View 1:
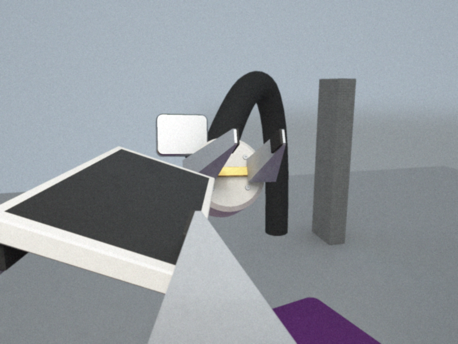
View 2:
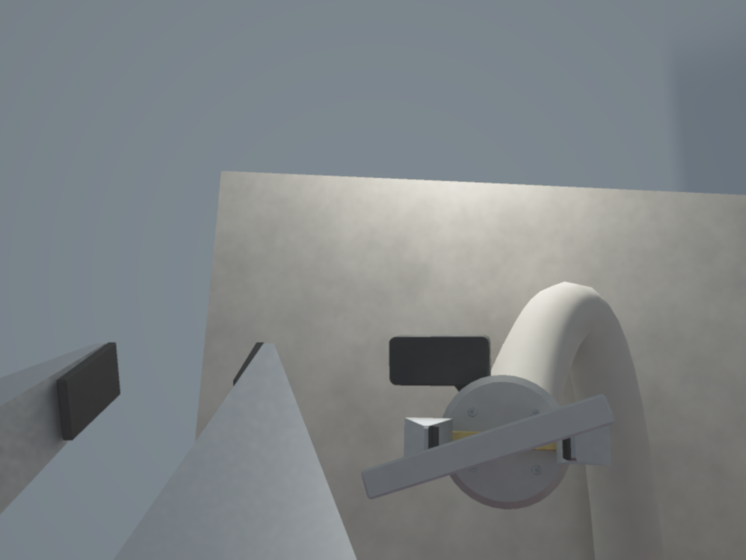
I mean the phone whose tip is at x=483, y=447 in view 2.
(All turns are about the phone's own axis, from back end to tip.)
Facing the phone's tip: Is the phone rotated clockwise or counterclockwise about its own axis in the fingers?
counterclockwise

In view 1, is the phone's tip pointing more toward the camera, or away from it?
away
